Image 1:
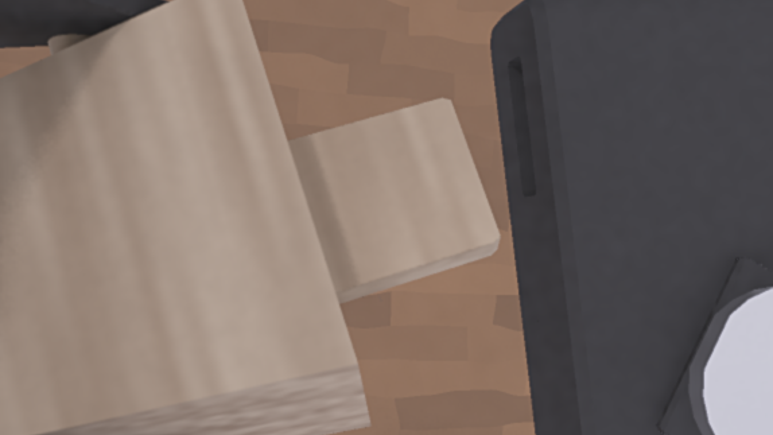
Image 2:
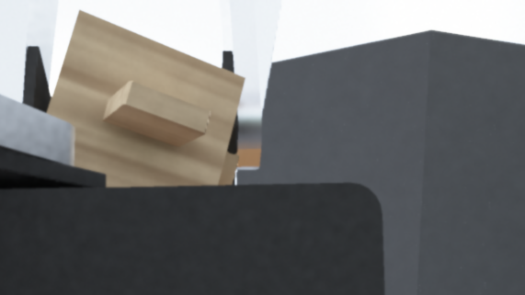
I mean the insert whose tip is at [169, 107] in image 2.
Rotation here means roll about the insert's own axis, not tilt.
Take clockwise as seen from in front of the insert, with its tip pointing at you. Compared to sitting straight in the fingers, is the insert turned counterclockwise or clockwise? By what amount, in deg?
17 degrees clockwise
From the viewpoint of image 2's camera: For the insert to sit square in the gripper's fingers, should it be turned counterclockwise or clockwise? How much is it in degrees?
17 degrees counterclockwise
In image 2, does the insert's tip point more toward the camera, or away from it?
Toward
